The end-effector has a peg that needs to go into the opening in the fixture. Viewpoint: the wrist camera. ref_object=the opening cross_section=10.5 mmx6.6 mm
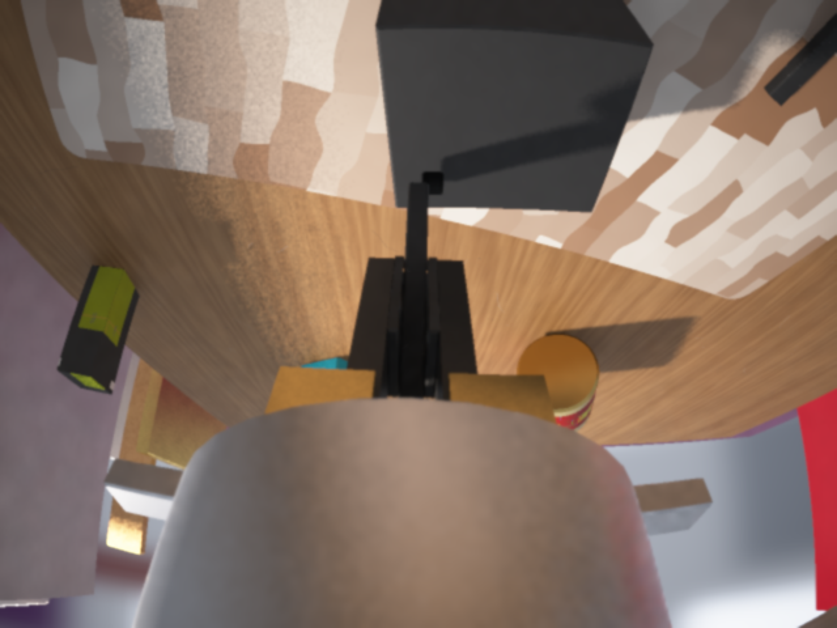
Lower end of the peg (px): [418, 193]
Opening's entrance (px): [432, 183]
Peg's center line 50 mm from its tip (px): [412, 356]
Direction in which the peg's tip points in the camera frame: [0.03, -0.89, 0.45]
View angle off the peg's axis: 48 degrees
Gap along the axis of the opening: 6 mm
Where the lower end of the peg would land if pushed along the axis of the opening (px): [418, 178]
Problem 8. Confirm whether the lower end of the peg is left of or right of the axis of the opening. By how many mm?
Left, 4 mm
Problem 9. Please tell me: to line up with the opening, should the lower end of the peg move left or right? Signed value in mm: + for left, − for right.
-4
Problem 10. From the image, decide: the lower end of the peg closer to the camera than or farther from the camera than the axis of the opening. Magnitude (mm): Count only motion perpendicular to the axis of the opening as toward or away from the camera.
Closer, 2 mm
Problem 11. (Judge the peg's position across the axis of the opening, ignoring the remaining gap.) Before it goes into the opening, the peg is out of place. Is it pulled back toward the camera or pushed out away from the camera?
Pulled back
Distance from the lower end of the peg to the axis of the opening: 5 mm
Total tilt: 1 degree
